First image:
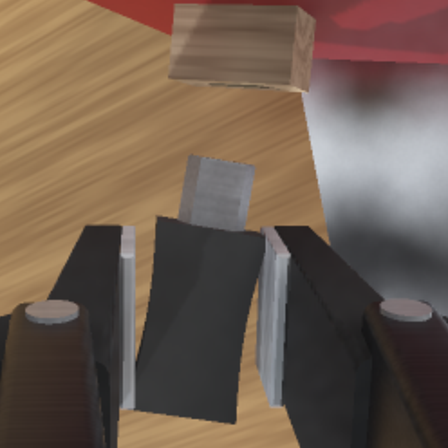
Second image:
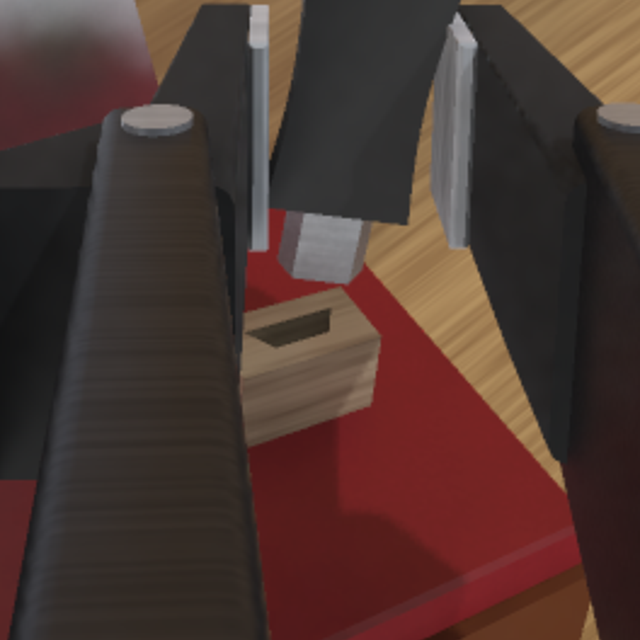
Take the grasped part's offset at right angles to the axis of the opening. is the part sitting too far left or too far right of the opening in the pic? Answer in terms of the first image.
too far left

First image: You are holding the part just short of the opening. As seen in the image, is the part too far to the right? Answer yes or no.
No

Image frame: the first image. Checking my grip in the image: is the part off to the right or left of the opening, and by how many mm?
Left, 1.2 mm

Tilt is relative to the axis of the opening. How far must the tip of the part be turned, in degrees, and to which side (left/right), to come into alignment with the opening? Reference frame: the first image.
5 degrees, left

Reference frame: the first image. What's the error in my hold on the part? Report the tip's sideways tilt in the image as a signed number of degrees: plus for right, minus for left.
5°

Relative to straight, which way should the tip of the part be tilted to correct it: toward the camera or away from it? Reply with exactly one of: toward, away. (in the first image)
away

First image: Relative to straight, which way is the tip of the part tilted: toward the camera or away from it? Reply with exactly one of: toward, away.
toward

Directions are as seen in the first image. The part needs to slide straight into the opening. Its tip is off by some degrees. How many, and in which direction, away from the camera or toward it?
2 degrees, toward the camera.

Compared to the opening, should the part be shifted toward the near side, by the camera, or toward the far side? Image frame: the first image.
Toward the far side, 3.7 mm.

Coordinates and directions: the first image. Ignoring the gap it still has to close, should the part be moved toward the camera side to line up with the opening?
No

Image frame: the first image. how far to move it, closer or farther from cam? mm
farther, 3.7 mm
